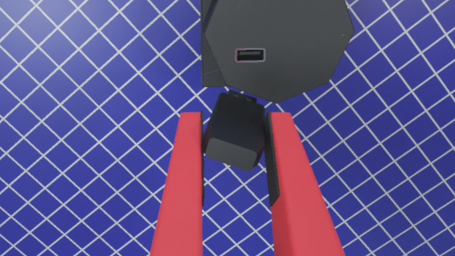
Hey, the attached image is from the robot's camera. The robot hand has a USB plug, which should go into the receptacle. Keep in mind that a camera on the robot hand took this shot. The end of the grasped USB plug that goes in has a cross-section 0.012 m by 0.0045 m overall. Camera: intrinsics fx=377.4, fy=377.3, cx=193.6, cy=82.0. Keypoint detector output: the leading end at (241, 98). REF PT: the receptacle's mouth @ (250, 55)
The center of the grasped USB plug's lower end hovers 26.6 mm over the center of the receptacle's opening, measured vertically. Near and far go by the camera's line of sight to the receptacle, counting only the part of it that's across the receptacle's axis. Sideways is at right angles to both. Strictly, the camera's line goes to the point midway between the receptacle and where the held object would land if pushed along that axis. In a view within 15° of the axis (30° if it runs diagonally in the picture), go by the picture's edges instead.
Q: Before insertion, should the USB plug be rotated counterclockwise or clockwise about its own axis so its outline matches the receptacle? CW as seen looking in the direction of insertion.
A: Counterclockwise
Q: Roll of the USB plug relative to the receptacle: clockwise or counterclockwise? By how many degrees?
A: Clockwise, 17 deg
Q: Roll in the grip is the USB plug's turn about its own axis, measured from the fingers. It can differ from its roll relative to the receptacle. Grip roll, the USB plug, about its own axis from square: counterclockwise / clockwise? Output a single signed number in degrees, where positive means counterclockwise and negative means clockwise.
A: -15
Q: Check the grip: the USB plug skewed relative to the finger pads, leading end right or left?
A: Right
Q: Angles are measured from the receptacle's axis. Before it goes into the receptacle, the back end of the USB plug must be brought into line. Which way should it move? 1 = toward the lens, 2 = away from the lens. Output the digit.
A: 2
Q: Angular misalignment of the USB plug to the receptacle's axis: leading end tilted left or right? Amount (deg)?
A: Right, 9 deg
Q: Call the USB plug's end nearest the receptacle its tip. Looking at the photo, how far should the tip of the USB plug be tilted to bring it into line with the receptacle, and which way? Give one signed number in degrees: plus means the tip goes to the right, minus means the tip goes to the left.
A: -9°
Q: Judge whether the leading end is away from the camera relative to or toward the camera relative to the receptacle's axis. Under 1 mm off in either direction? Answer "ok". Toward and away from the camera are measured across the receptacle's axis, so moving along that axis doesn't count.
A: Away
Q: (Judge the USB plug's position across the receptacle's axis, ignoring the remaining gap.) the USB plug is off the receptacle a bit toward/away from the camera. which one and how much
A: away, 7.7 mm
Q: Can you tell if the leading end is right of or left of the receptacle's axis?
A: Left
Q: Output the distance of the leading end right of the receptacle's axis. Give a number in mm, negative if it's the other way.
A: -11.8
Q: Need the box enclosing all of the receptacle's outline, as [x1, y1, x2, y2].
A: [236, 49, 263, 60]
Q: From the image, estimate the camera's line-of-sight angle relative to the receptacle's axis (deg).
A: 15 deg
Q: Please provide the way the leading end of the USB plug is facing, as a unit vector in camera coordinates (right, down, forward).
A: [0.18, -0.28, 0.94]
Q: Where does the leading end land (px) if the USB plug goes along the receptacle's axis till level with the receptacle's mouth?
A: (234, 80)
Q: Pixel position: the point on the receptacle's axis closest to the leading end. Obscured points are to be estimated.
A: (259, 69)
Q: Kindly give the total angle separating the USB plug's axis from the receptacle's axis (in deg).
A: 10 deg
